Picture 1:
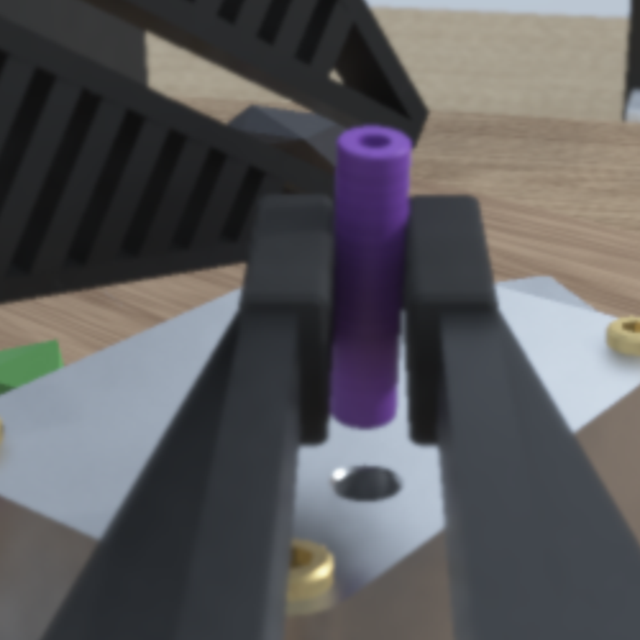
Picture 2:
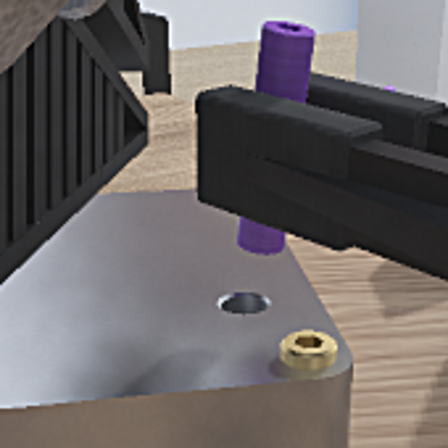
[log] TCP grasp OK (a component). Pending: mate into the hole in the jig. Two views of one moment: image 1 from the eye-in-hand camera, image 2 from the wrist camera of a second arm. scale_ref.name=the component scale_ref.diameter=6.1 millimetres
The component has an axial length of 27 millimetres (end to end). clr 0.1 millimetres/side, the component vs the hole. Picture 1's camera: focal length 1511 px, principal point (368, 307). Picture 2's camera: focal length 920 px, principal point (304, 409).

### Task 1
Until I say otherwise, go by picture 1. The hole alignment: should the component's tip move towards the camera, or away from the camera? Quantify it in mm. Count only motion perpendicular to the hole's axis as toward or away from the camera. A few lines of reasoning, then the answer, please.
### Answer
Picture 1: leading end at (363, 410), hole at (366, 483)
Picture 2: leading end at (260, 244), hole at (244, 303)
Let g be the gap along the axis, d the offset away from picture 1's camera, and s the offset to the right in picture 1
s ≈ -0.2 mm
In picture 1 it looks 6.6 mm out along the axis: 0.87 g + 0.49 d = 6.6
In picture 2 it looks 2.2 mm across the axis (right is positive): -0.73 d + 0.69 s = 2.2
Solving: g = 9.4 mm, d = -3.2 mm
So: Away, 3.2 mm

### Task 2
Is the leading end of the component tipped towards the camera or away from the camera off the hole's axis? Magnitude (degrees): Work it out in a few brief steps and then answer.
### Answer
Leading end at (363, 410)
20 mm back along its center line: (371, 213)
If it were straight, that would be at (363, 200)
The difference has a component of 10.1 px towards the camera
At about 3.79 px/mm, that's 10.1 / 3.79 = 2.7 mm
Its back end leans asin(2.7 / 20) = 8° that way, so its leading end points away from the camera
So: Away, 8°
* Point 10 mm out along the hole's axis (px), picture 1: (366, 388)
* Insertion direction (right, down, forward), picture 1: [0.00, 0.92, 0.38]
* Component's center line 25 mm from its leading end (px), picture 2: (287, 42)
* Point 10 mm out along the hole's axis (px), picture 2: (243, 232)
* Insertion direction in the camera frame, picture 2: [-0.02, 0.86, 0.52]
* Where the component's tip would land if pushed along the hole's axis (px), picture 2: (260, 310)
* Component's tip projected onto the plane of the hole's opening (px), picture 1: (363, 500)

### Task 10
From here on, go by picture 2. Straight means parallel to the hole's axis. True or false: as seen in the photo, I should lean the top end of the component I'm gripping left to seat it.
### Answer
True

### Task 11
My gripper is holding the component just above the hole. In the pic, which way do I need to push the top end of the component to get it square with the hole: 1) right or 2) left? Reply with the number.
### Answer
2

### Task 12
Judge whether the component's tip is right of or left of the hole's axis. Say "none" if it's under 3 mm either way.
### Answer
none

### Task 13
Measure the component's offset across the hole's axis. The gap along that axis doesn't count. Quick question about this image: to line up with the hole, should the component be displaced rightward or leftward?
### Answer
It should be displaced leftward.

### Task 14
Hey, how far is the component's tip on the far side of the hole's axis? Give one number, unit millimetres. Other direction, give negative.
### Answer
-2.4

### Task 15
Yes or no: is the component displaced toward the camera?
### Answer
Yes
